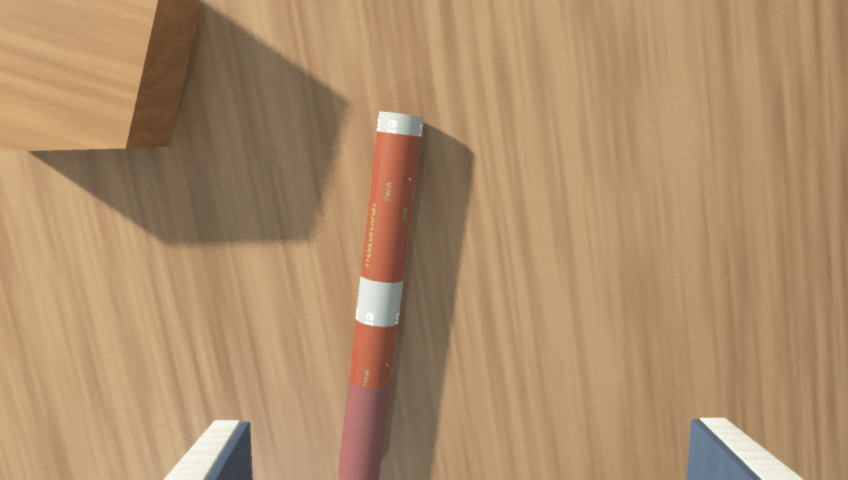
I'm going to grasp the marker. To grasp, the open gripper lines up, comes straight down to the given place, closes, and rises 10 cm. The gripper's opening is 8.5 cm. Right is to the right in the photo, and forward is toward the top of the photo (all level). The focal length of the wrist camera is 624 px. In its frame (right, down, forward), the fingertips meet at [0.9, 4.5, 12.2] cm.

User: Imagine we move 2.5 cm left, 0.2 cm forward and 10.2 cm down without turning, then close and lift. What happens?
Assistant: The fingers miss it, and close on air.

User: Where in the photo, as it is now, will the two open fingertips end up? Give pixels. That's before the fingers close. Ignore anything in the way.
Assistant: [254, 316] and [493, 315]

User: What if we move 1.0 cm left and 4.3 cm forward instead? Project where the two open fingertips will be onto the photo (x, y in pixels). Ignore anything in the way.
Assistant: [186, 256] and [646, 255]
